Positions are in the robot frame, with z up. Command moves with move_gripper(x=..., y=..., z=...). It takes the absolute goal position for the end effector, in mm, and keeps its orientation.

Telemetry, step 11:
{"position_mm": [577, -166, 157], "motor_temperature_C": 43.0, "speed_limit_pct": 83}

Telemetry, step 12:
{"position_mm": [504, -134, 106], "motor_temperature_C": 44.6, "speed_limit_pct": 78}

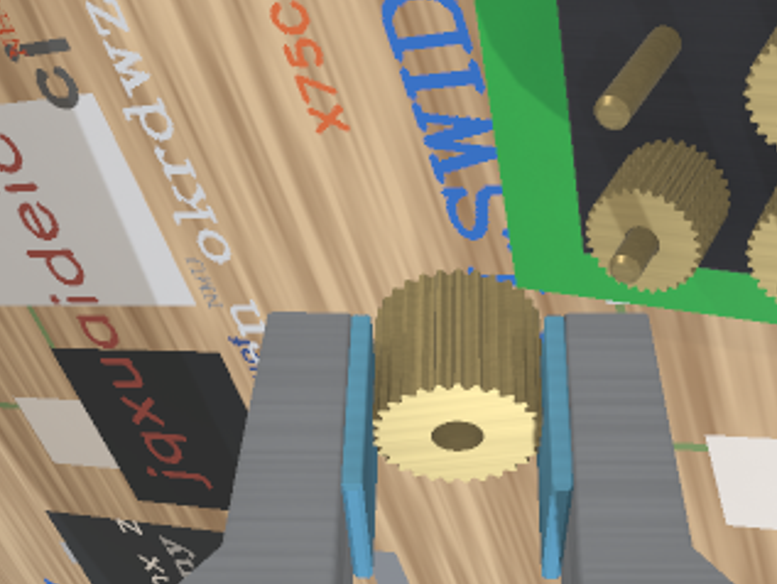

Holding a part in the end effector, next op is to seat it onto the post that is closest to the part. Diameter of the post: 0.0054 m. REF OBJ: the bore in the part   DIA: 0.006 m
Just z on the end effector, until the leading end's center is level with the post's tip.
move_gripper(x=504, y=-134, z=56)
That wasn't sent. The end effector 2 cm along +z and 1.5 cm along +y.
move_gripper(x=504, y=-119, z=126)
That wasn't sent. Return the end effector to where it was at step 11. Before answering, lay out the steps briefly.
Now at [504, -134, 106]
Move by [73, -32, 51]
x: 504 + 73 = 577
y: -134 - 32 = -166
z: 106 + 51 = 157
=> move_gripper(x=577, y=-166, z=157)
